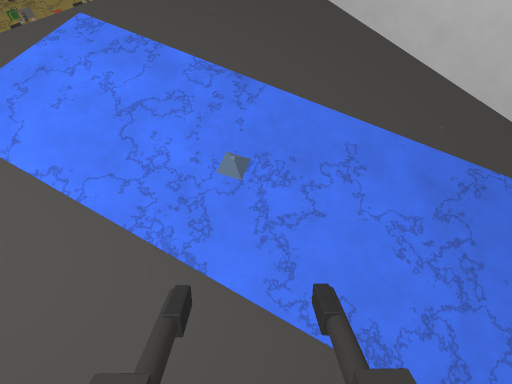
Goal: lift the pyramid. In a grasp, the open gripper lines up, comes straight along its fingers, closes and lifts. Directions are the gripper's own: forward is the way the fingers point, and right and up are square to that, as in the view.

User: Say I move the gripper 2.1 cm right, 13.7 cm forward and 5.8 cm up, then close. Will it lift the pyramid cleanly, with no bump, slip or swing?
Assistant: No.

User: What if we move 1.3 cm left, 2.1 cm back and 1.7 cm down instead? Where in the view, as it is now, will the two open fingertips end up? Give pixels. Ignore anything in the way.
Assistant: [162, 345] and [295, 343]

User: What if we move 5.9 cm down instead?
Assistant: [198, 367] and [306, 365]

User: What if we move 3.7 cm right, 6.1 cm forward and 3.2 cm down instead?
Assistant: [251, 278] and [336, 277]

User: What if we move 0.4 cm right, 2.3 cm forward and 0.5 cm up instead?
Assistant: [203, 267] and [310, 265]

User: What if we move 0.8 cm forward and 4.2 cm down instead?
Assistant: [198, 337] and [305, 335]

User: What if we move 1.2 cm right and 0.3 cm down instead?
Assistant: [211, 299] and [330, 298]

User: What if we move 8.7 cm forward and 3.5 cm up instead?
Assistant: [209, 195] and [293, 195]
